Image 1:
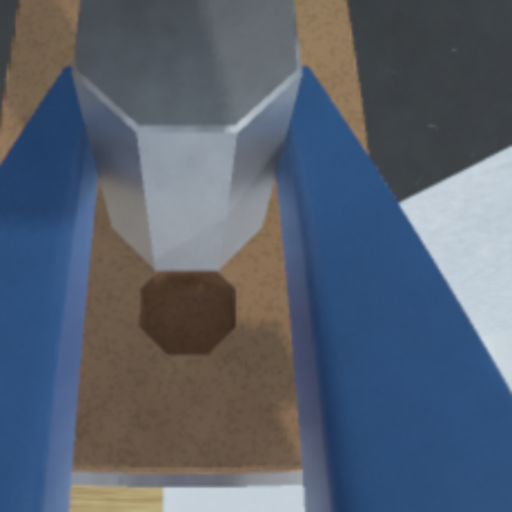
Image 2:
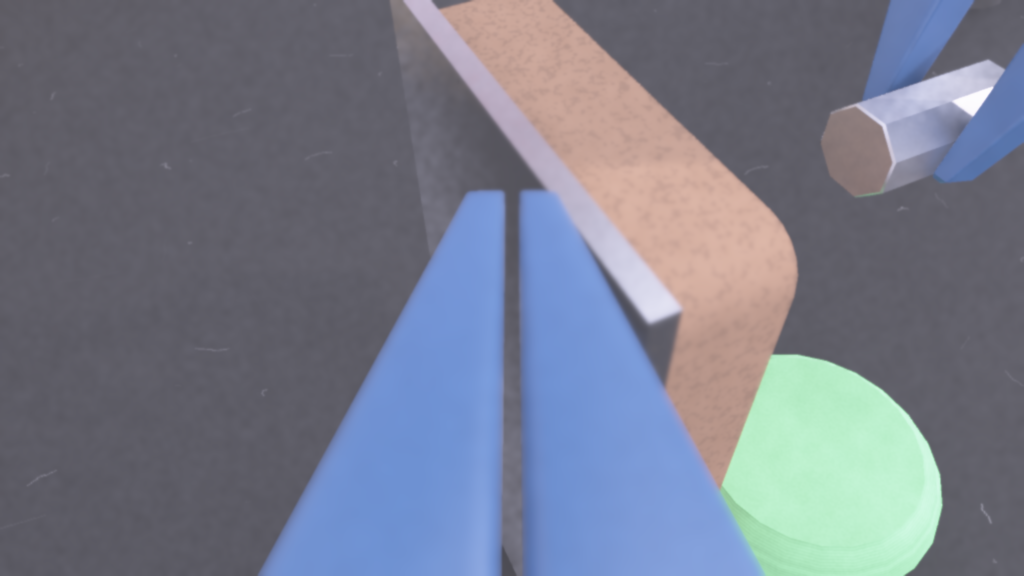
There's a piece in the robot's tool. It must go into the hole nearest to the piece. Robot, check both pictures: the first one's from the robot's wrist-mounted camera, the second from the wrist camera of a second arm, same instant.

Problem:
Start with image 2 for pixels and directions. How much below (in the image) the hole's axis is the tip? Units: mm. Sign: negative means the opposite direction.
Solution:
0.1
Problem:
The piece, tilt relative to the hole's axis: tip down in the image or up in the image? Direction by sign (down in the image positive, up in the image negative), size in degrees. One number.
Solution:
-0.2
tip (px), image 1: (186, 200)
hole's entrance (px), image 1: (187, 307)
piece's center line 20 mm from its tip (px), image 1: (186, 122)
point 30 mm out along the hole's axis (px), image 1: (187, 259)
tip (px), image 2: (854, 152)
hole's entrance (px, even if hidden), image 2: (626, 234)
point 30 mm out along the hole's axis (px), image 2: (760, 185)
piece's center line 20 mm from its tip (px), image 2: (930, 125)
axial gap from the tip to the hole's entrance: 53.2 mm
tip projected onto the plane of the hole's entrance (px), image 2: (626, 234)
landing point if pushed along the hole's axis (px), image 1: (187, 307)
